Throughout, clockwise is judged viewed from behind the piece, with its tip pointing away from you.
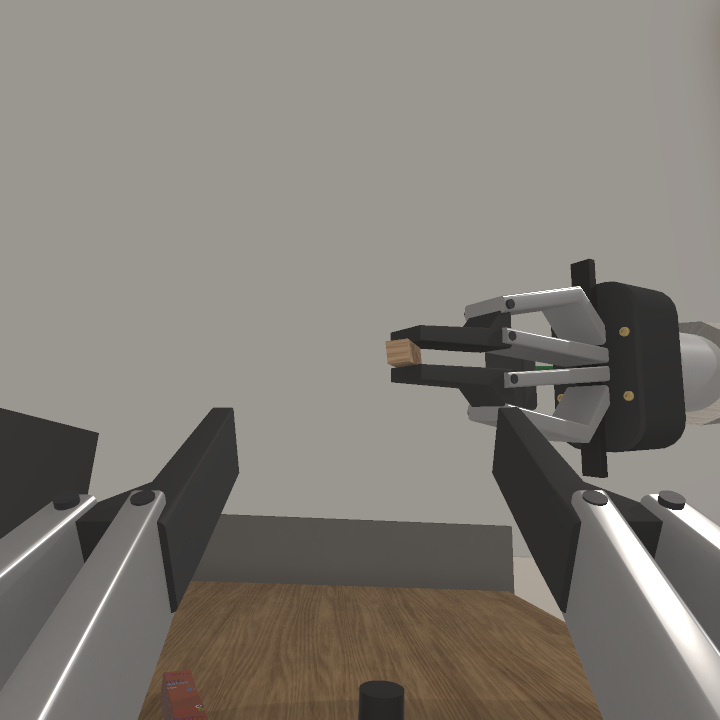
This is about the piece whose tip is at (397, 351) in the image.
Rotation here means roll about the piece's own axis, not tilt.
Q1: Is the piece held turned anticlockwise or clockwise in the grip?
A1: Clockwise
